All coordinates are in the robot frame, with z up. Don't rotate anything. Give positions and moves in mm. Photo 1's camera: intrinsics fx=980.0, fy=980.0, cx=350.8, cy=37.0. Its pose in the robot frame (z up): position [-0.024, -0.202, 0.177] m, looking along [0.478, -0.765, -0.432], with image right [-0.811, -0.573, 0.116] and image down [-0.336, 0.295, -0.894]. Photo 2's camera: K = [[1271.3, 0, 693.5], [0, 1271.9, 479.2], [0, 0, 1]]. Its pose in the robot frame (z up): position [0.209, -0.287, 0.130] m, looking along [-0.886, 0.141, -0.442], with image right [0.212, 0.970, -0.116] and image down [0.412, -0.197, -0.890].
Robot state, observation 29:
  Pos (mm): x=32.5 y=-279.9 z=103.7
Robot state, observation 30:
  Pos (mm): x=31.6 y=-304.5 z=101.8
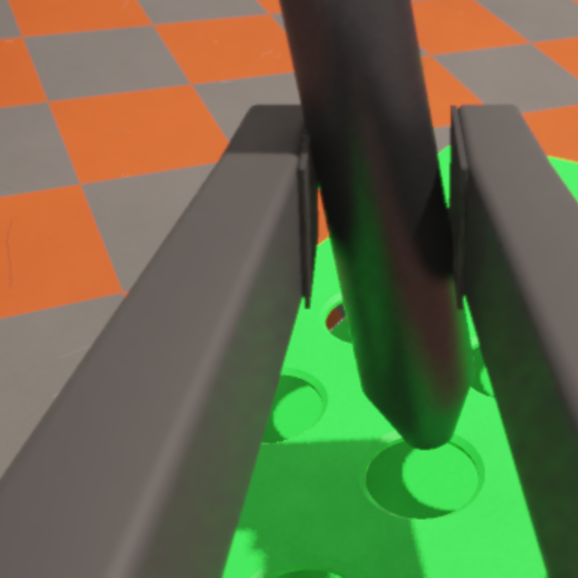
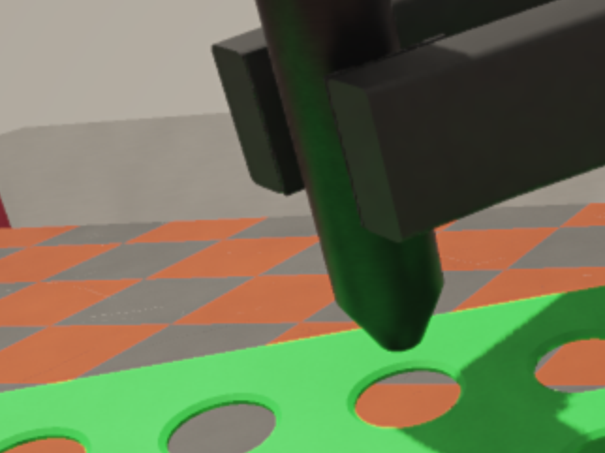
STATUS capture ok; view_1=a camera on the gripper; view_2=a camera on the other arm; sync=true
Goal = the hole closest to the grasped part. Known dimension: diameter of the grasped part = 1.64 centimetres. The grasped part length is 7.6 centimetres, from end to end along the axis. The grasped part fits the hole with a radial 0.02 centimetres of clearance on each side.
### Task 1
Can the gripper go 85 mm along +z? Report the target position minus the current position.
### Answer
x=0.0 y=0.0 z=85.0
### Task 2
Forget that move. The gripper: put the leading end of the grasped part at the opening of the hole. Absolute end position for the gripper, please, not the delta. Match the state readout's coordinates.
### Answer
x=32.0 y=-305.6 z=92.8
